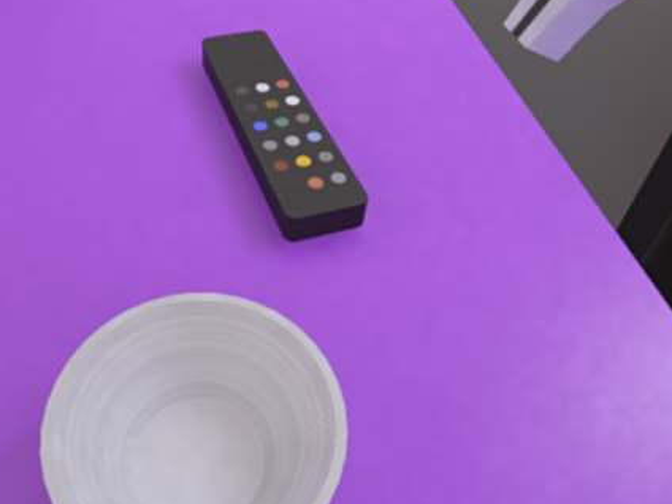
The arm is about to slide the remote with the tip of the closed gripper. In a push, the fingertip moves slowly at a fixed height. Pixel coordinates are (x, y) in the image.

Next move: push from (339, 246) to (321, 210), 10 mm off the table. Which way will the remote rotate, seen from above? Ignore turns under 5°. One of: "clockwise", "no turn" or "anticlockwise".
no turn
